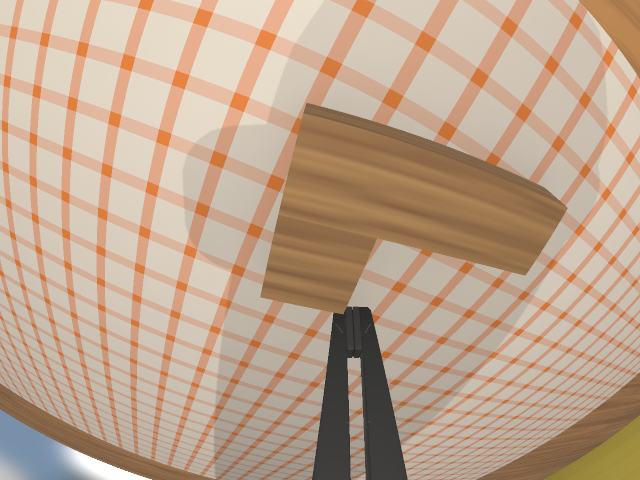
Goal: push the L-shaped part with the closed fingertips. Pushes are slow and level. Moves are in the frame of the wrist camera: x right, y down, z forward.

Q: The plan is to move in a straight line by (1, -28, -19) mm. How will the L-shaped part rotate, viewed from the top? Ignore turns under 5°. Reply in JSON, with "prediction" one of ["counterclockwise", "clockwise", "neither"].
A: {"prediction": "clockwise"}

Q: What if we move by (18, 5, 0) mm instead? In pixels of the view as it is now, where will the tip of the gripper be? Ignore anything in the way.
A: (399, 324)

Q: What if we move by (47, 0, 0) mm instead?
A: (474, 306)
